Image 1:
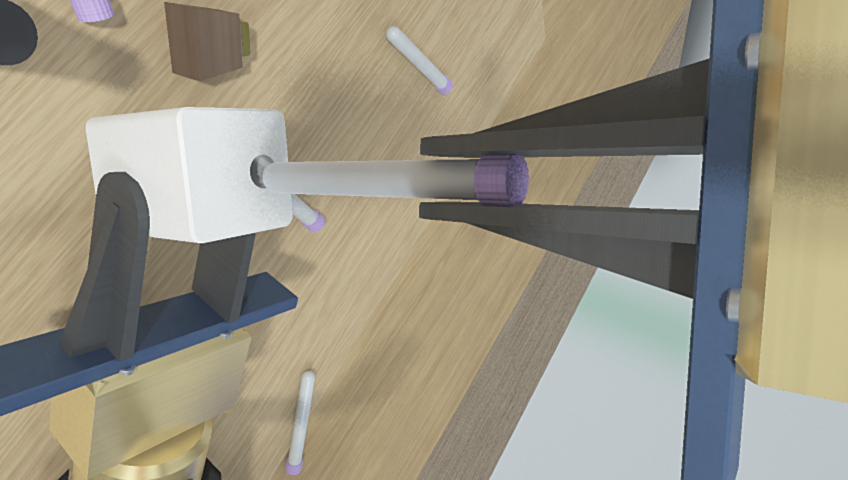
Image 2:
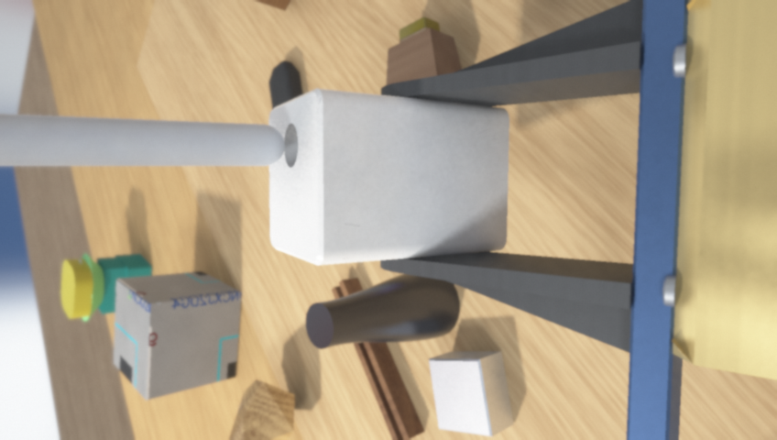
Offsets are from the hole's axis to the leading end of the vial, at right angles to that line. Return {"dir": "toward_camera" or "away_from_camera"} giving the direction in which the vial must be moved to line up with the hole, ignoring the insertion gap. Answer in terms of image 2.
{"dir": "away_from_camera"}
